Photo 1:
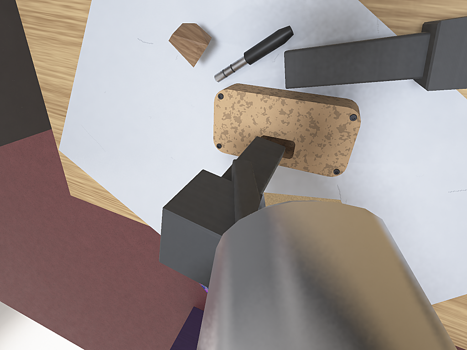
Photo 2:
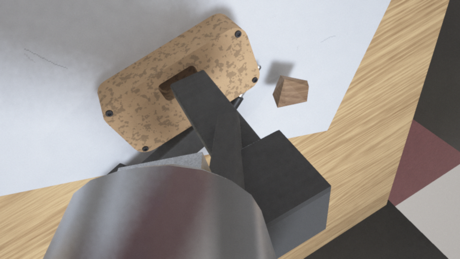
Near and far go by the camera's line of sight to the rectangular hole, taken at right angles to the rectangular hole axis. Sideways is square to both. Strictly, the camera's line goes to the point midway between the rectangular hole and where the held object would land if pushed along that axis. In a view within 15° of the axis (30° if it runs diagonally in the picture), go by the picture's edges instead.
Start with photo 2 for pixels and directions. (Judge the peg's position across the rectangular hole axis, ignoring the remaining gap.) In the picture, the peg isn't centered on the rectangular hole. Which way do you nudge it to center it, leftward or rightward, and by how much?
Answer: Leftward, 4.7 mm

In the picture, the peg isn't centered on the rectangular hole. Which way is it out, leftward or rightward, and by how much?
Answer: Rightward, 4.7 mm

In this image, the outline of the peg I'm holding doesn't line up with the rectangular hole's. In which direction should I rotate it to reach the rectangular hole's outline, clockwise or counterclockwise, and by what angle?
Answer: Counterclockwise, 9.6°.

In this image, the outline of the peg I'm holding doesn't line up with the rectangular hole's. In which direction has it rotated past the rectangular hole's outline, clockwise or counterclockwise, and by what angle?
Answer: Clockwise, 9.6°.
